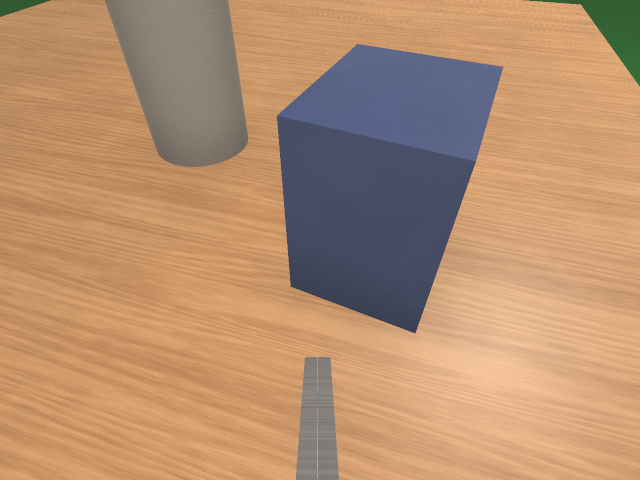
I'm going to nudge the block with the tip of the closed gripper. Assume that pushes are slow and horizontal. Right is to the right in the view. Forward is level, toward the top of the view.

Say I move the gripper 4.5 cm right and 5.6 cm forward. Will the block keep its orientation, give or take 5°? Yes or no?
No

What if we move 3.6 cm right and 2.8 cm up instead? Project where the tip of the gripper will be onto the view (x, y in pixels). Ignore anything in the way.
(418, 334)
